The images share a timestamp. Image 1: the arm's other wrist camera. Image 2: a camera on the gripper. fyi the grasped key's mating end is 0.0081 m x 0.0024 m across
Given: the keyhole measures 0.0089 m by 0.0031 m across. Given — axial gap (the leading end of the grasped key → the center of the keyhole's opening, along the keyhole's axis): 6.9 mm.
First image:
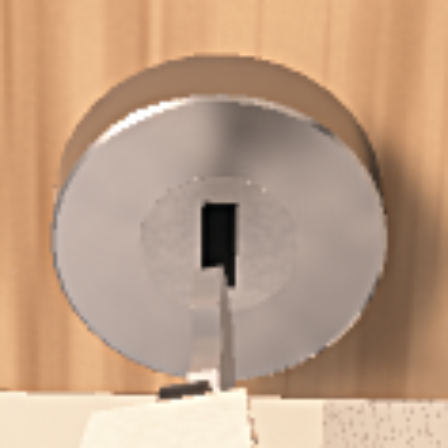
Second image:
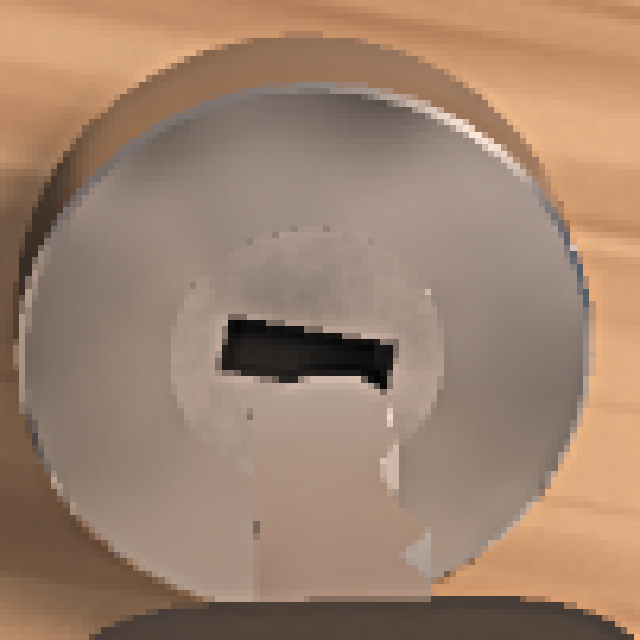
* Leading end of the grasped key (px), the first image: (211, 279)
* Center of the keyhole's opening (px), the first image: (218, 245)
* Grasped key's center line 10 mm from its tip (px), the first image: (211, 346)
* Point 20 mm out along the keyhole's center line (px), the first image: (219, 370)
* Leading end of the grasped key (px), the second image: (332, 398)
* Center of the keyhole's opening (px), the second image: (307, 357)
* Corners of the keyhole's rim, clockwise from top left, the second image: (228, 314), (398, 343), (385, 398), (216, 370)
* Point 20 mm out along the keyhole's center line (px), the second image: (335, 518)
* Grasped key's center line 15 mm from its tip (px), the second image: (342, 522)
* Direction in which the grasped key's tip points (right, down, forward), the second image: [-0.04, -0.27, 0.96]
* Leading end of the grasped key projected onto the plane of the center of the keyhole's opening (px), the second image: (323, 347)
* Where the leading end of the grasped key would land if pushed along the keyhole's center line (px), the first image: (211, 238)

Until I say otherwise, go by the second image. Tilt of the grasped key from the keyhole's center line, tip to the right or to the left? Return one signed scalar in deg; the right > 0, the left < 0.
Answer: 2

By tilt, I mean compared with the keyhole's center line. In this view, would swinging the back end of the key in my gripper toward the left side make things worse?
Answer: Yes

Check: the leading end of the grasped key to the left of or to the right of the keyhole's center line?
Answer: Right

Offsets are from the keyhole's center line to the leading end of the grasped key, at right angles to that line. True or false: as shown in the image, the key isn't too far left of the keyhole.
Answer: True

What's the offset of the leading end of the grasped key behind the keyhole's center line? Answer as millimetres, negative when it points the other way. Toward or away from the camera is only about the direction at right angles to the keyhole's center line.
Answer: -0.4

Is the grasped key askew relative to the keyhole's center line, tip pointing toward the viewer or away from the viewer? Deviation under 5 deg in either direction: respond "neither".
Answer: neither

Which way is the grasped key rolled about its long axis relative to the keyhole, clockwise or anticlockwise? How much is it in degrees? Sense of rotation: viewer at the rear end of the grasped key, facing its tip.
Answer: 13 deg anticlockwise
